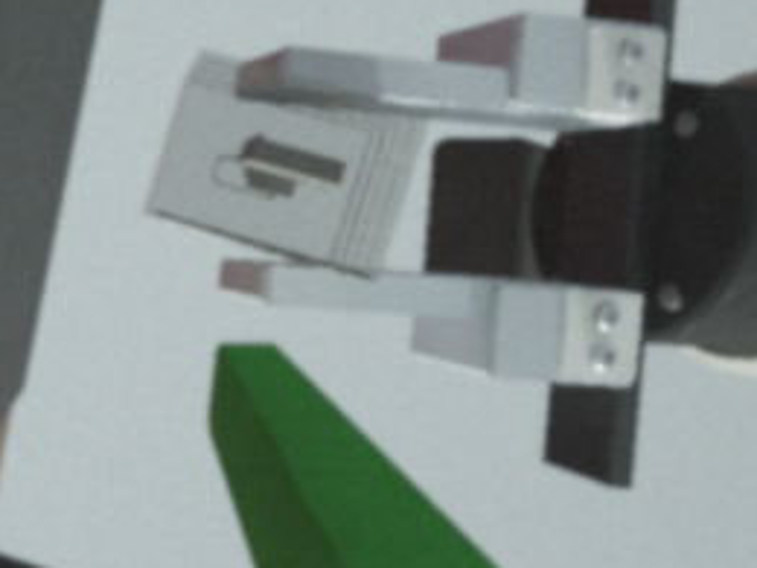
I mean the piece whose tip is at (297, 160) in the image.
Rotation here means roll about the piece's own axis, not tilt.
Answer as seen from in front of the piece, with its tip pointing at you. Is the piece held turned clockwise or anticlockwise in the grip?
clockwise
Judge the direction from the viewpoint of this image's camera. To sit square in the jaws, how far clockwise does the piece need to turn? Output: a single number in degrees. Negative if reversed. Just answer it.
-12
